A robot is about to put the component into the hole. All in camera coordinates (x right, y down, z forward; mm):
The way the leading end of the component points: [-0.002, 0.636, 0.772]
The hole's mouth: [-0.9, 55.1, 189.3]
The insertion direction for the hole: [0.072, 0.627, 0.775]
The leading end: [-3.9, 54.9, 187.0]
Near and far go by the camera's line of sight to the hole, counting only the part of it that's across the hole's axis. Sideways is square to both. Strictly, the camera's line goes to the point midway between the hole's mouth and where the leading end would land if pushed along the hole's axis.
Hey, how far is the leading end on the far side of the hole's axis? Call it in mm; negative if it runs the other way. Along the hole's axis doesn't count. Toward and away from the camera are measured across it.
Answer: -0.7

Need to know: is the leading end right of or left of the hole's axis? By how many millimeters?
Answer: Left, 3.1 mm

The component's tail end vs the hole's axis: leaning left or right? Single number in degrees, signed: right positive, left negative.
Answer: 4.3
